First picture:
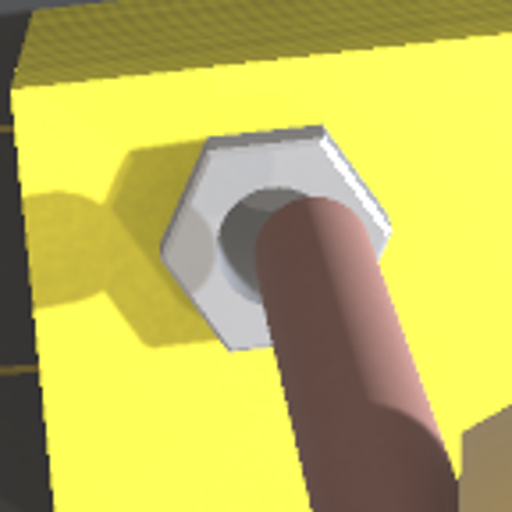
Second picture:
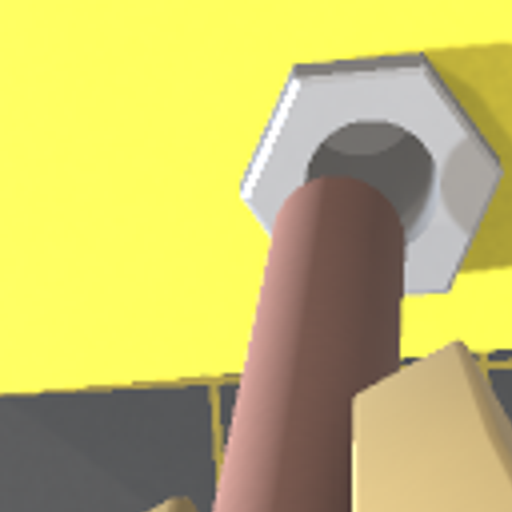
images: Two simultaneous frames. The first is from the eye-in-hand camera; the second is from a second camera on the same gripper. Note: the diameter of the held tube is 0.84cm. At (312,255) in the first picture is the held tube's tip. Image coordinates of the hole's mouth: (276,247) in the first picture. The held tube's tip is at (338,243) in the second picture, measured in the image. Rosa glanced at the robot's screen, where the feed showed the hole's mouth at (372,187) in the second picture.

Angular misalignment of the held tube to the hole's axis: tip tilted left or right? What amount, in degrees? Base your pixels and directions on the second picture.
4 deg right

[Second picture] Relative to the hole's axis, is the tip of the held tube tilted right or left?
Right

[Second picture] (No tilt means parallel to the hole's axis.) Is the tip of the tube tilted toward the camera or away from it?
away

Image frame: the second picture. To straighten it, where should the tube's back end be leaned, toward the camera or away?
It should be leaned away from the camera.

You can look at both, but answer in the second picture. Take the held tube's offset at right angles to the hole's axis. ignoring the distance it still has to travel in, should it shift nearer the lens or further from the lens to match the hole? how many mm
nearer the lens, 1.3 mm
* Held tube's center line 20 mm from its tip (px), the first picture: (352,389)
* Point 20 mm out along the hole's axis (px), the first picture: (285,365)
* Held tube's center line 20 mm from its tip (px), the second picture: (322,363)
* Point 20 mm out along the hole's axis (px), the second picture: (389,307)
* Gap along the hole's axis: 5.8 mm
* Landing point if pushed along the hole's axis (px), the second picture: (335,210)
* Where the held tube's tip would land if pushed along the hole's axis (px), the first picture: (309,225)
